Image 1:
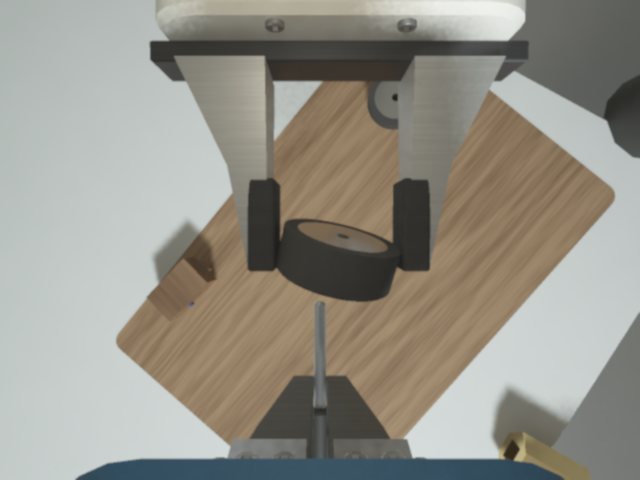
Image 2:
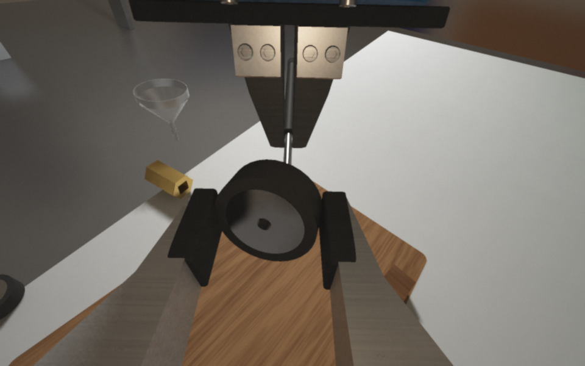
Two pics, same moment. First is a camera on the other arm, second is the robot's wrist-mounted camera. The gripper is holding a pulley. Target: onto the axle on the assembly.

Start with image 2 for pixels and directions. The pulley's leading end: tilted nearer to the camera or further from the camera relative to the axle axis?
Further
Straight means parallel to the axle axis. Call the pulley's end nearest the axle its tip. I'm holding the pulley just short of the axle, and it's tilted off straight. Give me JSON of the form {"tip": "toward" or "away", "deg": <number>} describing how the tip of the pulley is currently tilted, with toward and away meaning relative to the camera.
{"tip": "away", "deg": 11}
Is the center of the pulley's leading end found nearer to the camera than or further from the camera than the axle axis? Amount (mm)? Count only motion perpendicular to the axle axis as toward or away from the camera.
Further, 3.1 mm
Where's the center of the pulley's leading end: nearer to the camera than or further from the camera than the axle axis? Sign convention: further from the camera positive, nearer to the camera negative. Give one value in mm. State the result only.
3.1
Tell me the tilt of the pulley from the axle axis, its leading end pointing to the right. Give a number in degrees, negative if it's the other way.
14
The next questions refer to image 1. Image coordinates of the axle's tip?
[320, 301]
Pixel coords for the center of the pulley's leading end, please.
[332, 277]
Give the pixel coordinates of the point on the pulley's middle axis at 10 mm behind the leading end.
[340, 246]
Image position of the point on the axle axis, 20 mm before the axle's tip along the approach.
[320, 235]
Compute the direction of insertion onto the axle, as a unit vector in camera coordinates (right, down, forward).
[0.00, 1.00, 0.04]
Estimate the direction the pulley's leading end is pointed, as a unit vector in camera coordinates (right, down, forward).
[-0.23, 0.94, 0.24]
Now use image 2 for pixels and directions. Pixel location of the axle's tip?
[286, 182]
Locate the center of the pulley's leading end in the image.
[275, 201]
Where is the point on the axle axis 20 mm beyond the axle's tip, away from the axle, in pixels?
[284, 225]
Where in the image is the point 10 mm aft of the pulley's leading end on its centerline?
[267, 217]
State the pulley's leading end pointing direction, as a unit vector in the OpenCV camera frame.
[0.24, -0.52, 0.82]
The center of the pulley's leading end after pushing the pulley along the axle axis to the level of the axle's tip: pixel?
[276, 187]
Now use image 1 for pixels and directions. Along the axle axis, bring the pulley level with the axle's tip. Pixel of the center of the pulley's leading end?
[332, 299]
